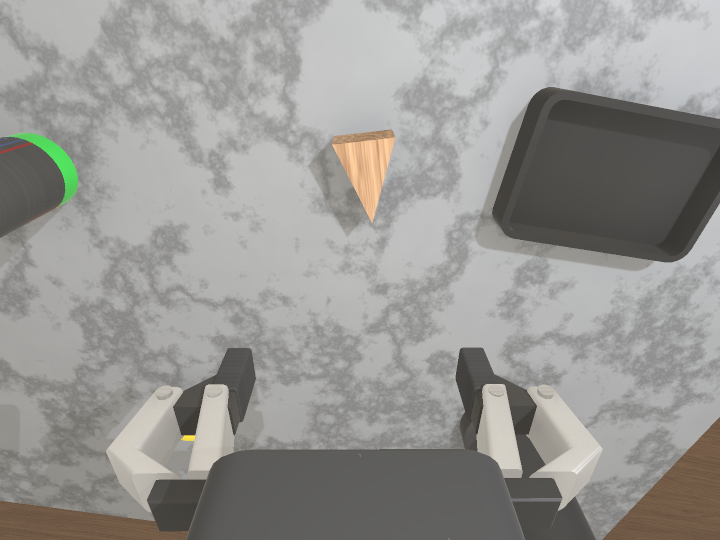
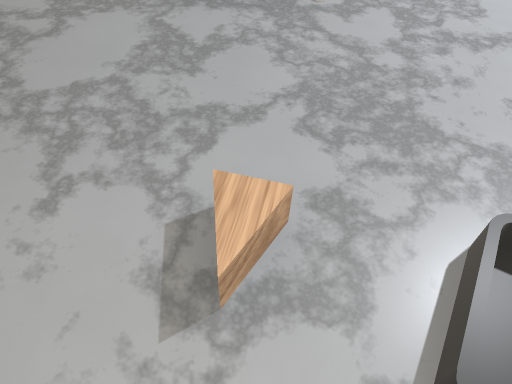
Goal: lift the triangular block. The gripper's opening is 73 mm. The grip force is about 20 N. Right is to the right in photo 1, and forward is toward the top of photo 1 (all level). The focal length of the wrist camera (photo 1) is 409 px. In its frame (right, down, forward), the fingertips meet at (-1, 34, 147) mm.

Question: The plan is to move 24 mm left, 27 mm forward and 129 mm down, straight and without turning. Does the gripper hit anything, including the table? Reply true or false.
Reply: false
